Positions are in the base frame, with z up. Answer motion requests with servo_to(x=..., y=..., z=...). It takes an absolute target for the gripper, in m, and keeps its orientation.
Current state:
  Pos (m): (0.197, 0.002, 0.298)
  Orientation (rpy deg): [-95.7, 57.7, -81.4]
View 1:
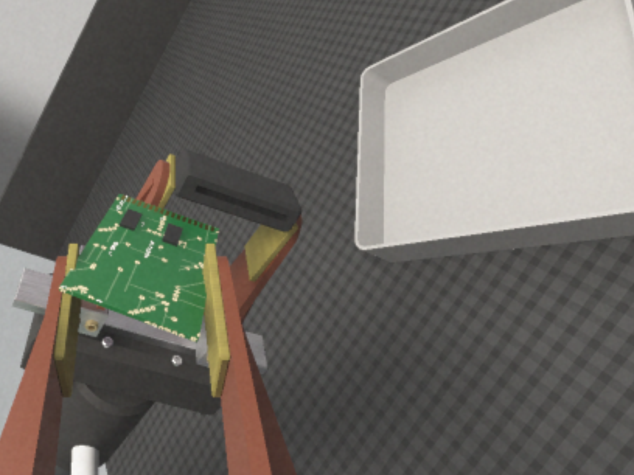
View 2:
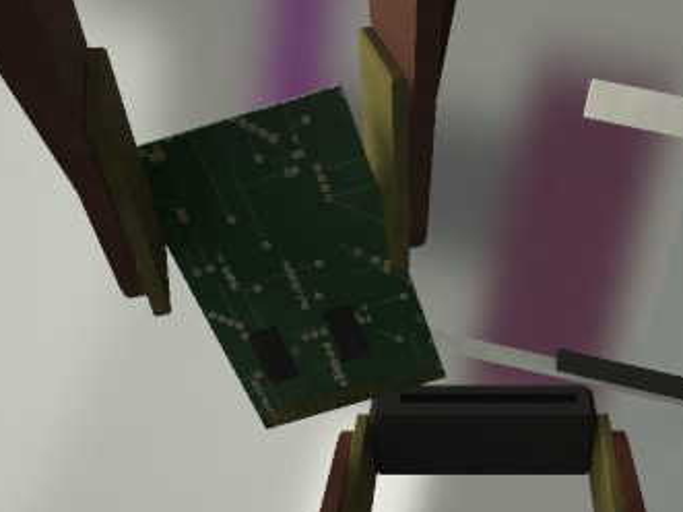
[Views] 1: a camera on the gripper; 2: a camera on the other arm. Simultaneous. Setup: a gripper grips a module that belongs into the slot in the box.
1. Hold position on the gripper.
servo_to(x=0.197, y=0.002, z=0.298)
